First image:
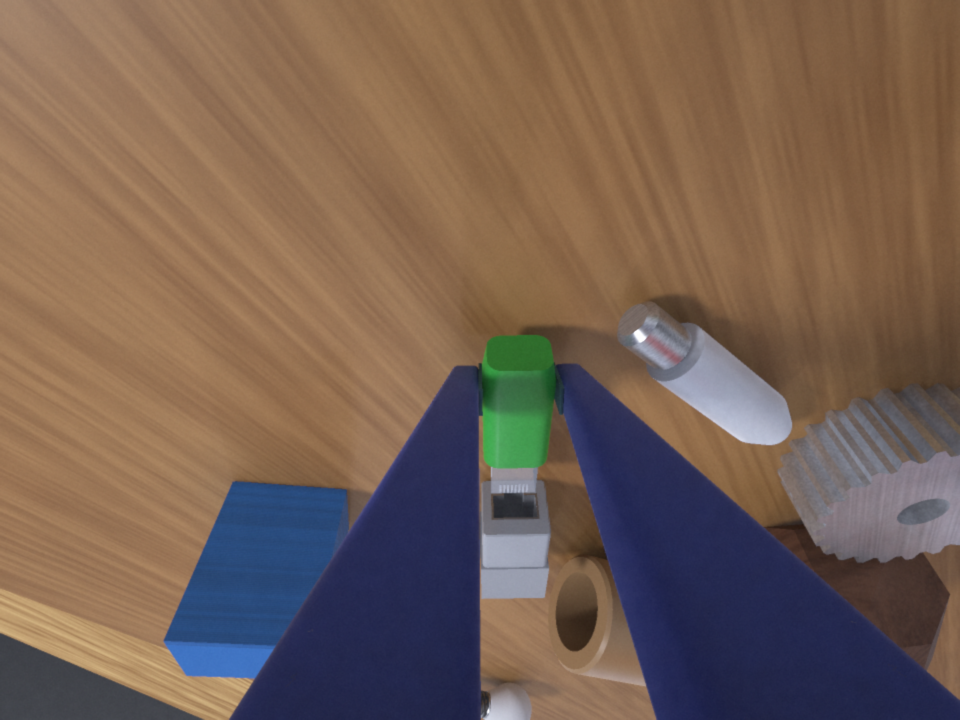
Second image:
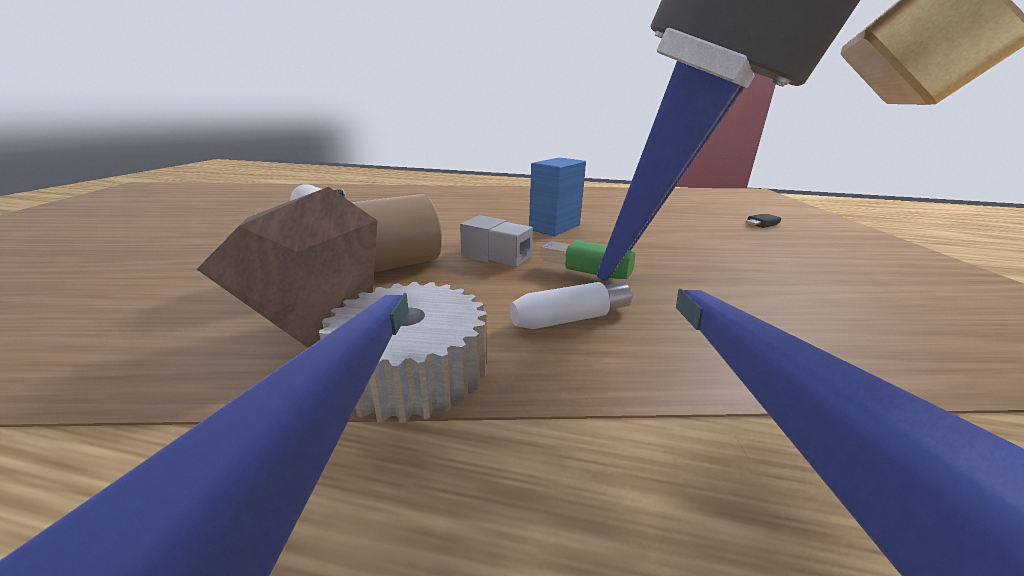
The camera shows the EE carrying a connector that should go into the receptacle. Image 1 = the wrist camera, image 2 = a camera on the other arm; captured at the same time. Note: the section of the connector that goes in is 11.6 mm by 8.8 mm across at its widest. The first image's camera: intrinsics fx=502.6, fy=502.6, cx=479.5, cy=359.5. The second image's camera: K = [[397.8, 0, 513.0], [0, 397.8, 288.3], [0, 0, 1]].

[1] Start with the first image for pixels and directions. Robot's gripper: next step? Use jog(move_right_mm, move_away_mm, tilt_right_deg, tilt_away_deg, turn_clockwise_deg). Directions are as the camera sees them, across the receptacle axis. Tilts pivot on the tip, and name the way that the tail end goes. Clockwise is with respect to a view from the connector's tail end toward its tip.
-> jog(0.9, 0.6, 0, 1, 0)
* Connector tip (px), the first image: (512, 482)
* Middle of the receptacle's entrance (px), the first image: (514, 506)
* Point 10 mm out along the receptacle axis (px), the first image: (515, 485)
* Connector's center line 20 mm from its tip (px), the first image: (515, 435)
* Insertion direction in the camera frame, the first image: [0.01, 0.76, 0.65]
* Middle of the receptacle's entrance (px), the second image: (524, 246)
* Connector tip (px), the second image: (545, 249)
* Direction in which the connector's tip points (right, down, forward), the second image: [-0.87, -0.21, 0.44]
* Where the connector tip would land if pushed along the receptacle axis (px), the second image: (525, 245)
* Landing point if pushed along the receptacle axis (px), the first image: (511, 508)
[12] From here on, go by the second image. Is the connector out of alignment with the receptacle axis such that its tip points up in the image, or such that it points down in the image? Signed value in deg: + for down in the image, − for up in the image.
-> 1.2
